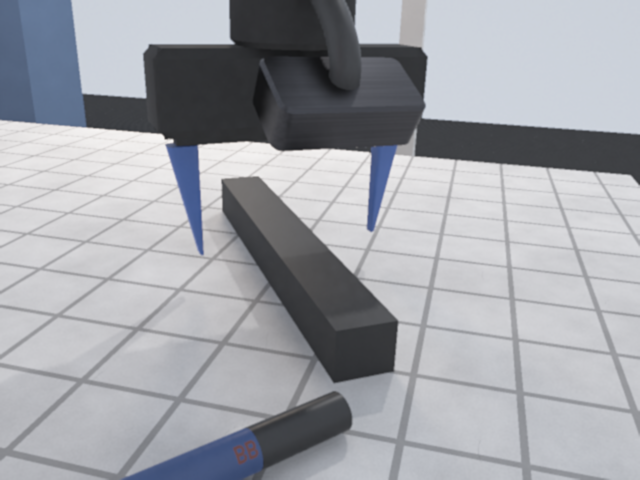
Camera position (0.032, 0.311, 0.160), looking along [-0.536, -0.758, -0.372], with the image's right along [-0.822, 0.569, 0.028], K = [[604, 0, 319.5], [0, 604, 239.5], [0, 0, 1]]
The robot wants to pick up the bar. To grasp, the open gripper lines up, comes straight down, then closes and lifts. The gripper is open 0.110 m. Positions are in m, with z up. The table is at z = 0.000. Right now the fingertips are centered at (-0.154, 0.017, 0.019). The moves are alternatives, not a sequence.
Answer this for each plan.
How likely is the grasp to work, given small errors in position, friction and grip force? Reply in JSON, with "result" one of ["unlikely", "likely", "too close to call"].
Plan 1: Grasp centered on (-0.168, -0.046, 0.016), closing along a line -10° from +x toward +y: {"result": "likely"}
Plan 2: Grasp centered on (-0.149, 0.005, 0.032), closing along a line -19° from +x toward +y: {"result": "unlikely"}
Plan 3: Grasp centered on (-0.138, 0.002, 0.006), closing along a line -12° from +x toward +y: {"result": "likely"}
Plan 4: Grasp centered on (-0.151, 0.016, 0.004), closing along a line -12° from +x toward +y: {"result": "likely"}
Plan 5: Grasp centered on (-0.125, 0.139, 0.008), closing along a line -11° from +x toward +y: {"result": "too close to call"}
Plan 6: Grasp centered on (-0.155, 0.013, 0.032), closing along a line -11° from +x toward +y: {"result": "unlikely"}
